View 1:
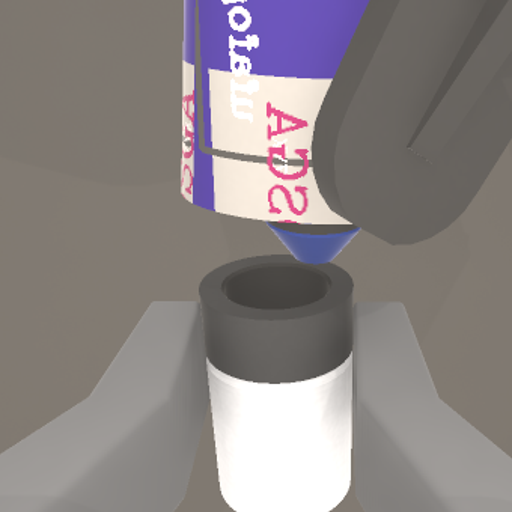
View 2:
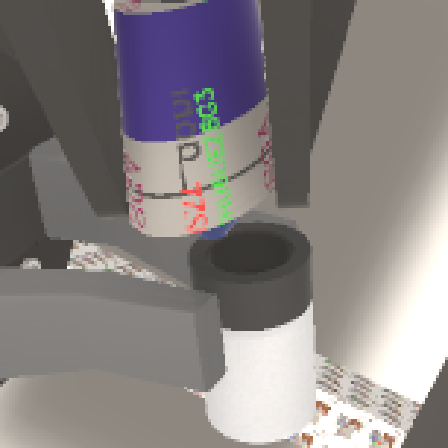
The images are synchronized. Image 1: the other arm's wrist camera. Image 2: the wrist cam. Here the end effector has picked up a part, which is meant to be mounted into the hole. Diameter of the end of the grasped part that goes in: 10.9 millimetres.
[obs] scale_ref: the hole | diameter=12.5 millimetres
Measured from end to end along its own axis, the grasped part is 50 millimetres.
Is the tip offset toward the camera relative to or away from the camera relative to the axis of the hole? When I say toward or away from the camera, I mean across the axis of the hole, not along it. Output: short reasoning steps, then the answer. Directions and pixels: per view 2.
View 2: tip at [213, 231], hole at [249, 250]
View 1: tip at [314, 255], hole at [276, 284]
Let g be the gap along the axis, d the offset away from view 2's camera, and s the offset to the right in view 2
s ≈ -5.1 mm
In view 2 it looks 3.1 mm out along the axis: 0.87 g + 0.5 d + 0.01 s = 3.1
In view 1 it looks 4.4 mm across the axis (right is positive): -0.88 d - 0.47 s = 4.4
Solving: g = 4.9 mm, d = -2.3 mm
Answer: Toward
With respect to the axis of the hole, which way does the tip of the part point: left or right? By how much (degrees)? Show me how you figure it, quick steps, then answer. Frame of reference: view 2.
Tip at [213, 231]
30 mm back along its center line: [189, 33]
If it were straight, that would be at [195, 31]
The difference has a component of 5.7 px left
At about 7.74 px/mm, that's 5.7 / 7.74 = 0.7 mm
Its back end leans asin(0.7 / 30) = 1° that way, so its tip points right
Answer: Right, 1 degree
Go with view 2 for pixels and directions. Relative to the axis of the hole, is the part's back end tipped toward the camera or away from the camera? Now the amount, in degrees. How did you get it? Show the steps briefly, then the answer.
If it were straight, the part would be seen about 62° from end-on
It's seen about 60° from end-on
Its back end leans 62 - 60 = 2° toward the camera, so its tip points away from the camera
Answer: Toward, 2 degrees
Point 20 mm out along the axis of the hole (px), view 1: [268, 110]
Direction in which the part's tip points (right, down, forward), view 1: [-0.04, 0.85, 0.52]
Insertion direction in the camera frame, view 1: [-0.01, 0.86, 0.52]
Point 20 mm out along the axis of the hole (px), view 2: [240, 126]
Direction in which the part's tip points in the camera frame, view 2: [0.06, 0.79, 0.60]
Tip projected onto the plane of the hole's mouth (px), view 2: [216, 261]
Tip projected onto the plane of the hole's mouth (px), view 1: [315, 295]
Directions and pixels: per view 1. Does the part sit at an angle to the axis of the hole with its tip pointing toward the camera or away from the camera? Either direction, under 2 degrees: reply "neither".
neither
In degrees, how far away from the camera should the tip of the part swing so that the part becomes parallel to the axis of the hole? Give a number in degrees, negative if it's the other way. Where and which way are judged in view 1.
-1
